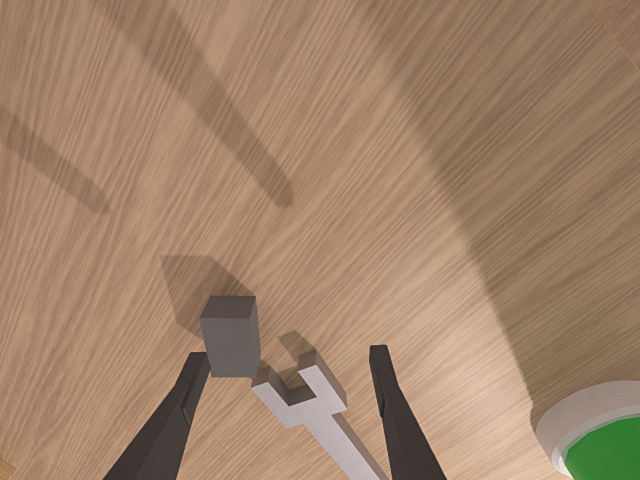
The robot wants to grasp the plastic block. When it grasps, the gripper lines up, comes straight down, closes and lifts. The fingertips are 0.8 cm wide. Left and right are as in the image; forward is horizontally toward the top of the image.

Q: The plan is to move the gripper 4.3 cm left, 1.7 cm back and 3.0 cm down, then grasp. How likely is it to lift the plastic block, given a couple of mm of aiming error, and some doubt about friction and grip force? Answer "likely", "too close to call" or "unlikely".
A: likely

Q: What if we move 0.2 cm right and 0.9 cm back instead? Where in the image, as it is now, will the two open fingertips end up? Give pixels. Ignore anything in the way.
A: (218, 374) and (372, 368)

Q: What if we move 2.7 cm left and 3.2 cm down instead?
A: (176, 311) and (308, 306)
